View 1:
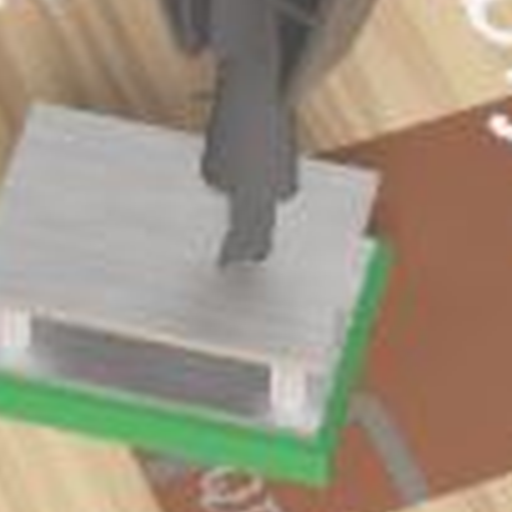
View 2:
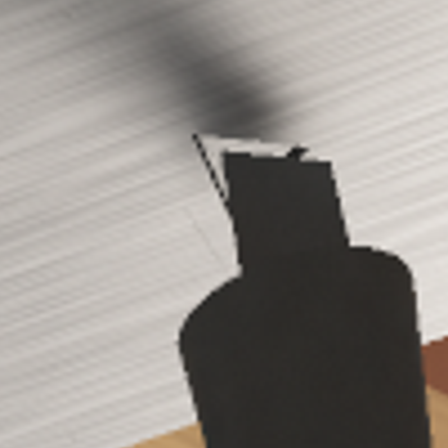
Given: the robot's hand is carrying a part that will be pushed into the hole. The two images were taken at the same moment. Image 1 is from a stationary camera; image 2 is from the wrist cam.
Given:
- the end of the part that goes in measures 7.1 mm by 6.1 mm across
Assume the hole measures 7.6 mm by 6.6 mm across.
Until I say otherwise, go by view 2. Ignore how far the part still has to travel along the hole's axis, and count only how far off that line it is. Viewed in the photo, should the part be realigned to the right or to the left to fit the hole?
Left
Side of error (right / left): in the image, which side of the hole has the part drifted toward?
Right
